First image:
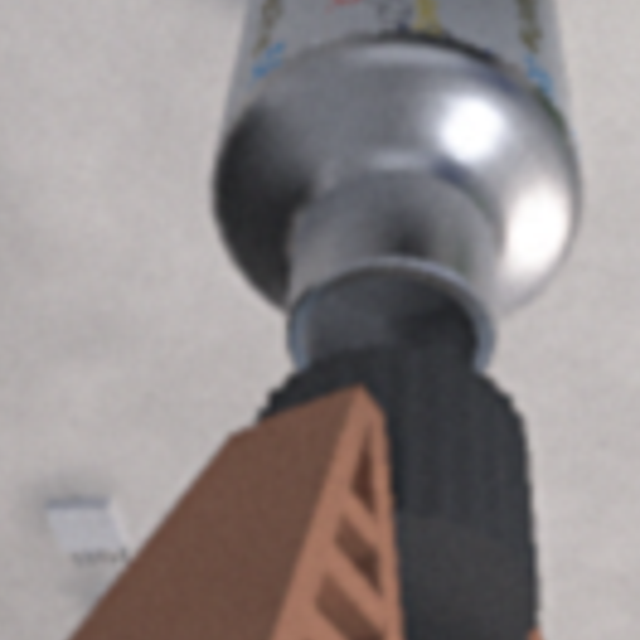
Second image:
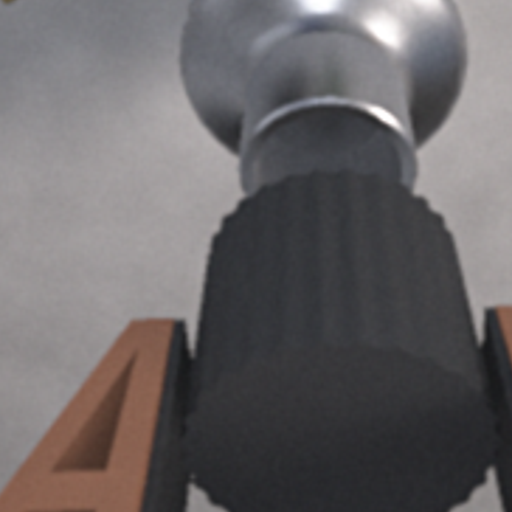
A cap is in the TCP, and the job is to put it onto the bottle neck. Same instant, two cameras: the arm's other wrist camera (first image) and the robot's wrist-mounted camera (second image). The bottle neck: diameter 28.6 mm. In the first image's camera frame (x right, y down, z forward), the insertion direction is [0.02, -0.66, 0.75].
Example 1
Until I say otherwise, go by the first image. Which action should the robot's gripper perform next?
It's lined up and straight, so slide it straight on.
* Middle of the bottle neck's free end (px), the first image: [391, 344]
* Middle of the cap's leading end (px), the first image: [390, 446]
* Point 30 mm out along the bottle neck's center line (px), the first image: [385, 518]
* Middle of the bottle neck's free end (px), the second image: [328, 174]
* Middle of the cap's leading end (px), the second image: [332, 266]
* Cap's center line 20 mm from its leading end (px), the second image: [338, 410]
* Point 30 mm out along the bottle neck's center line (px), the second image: [335, 343]
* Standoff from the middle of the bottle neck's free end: 1.9 cm
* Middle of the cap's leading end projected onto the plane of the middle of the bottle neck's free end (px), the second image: [328, 172]
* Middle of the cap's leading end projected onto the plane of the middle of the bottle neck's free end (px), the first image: [393, 343]
